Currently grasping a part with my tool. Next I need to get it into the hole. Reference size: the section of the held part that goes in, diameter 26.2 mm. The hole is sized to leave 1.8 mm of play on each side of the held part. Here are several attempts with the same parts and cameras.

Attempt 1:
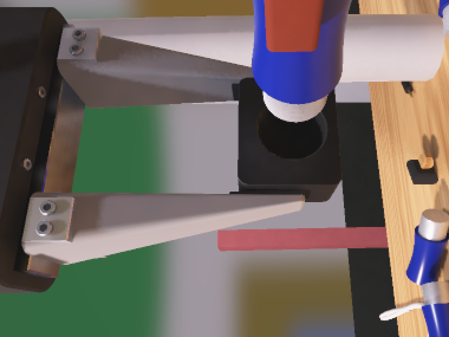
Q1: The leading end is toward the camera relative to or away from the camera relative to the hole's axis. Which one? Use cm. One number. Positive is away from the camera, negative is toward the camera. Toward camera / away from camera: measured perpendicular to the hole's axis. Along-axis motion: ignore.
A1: 0.76

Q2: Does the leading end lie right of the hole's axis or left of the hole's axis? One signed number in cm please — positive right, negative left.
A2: -0.15

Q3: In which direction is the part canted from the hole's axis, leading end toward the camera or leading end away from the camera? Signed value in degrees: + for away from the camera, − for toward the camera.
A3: 2

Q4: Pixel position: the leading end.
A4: [295, 95]

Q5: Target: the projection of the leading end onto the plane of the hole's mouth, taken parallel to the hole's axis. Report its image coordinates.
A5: [291, 111]

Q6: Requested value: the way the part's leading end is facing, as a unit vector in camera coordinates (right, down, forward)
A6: [0.00, 0.31, 0.95]

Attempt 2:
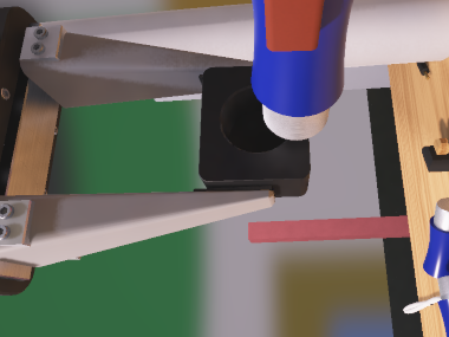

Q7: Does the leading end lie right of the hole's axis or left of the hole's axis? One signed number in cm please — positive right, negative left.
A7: 1.54

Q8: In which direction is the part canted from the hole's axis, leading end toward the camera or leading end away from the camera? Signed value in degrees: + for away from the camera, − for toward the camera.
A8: -7

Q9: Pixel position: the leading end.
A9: [295, 114]

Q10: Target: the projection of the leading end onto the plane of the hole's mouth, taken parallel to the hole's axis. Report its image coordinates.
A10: [295, 116]

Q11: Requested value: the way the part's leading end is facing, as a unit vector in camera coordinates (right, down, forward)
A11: [0.00, 0.43, 0.90]

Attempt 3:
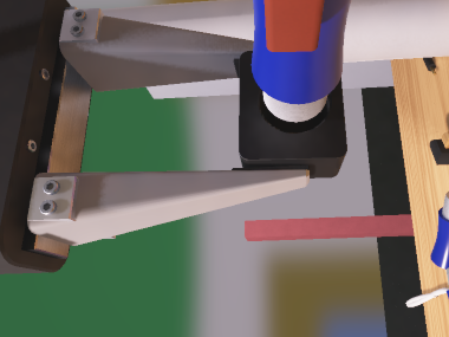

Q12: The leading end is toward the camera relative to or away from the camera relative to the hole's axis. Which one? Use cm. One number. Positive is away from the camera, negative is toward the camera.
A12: 0.00

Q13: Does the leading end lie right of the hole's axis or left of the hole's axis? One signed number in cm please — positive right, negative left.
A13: 0.00

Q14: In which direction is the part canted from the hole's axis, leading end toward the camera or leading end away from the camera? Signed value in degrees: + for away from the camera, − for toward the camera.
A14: 0

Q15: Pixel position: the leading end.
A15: [295, 95]

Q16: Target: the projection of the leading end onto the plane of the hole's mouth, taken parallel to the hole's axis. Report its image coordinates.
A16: [294, 99]

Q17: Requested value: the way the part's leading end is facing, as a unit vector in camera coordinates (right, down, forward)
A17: [0.00, 0.31, 0.95]

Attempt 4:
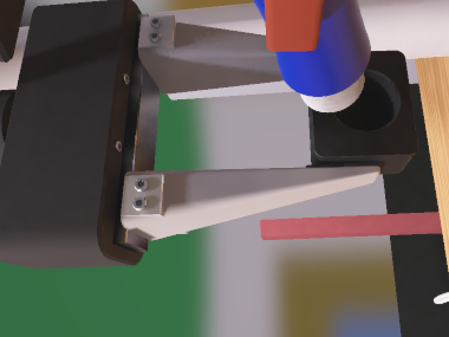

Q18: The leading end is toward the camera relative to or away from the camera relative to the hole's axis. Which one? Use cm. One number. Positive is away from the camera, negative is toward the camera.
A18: -0.54

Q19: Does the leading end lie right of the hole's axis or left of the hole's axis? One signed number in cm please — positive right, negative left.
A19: -1.50

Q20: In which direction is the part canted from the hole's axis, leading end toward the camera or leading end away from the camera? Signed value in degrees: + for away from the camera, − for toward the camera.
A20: 6

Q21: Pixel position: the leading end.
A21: [331, 84]

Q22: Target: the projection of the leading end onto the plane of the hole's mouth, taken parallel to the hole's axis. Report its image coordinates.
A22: [328, 102]

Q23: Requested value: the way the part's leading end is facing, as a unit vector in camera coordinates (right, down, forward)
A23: [0.27, 0.25, 0.93]

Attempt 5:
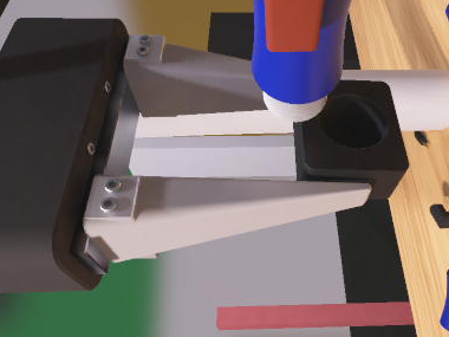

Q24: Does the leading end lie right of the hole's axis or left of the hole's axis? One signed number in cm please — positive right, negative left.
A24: -2.67

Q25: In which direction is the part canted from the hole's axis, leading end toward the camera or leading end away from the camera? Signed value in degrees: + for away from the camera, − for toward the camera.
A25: 14

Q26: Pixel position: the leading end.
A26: [295, 95]

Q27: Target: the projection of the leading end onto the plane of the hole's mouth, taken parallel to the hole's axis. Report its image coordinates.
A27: [292, 113]

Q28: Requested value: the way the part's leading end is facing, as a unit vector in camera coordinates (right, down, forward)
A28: [0.00, 0.31, 0.95]

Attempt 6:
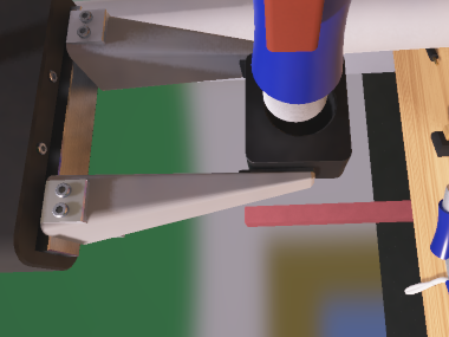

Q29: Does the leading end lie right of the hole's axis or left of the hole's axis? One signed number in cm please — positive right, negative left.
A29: -0.25

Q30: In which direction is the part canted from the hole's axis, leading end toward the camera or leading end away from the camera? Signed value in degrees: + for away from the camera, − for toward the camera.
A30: -2

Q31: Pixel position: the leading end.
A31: [295, 95]

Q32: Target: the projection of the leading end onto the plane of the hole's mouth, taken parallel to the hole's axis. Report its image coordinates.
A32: [294, 102]

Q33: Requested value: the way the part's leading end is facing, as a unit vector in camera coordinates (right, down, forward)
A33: [0.00, 0.31, 0.95]

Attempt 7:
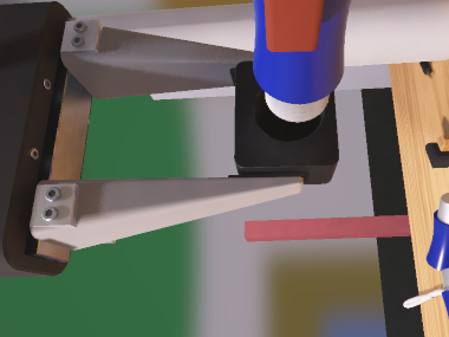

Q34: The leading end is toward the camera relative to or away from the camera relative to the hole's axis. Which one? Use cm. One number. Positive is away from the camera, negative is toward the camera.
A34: 0.11

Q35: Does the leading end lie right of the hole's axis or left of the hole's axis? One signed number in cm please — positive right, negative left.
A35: 0.32

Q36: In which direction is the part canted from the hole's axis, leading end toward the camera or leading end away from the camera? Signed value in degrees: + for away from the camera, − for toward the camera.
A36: 0

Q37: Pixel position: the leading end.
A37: [296, 95]

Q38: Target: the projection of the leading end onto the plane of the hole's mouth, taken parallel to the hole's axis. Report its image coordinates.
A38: [296, 107]

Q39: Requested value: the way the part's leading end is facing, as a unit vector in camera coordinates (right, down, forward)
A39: [0.01, 0.31, 0.95]

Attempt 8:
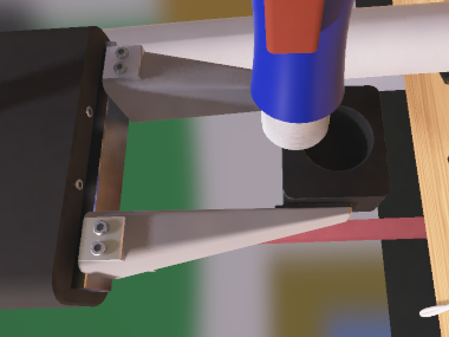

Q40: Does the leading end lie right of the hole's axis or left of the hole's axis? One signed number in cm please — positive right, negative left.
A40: -1.77

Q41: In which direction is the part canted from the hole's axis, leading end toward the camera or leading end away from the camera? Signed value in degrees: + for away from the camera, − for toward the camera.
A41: -12

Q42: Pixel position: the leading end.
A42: [295, 124]

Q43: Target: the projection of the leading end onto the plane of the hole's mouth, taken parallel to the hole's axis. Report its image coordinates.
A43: [294, 137]

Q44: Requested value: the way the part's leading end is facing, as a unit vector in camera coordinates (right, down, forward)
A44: [0.00, 0.50, 0.87]
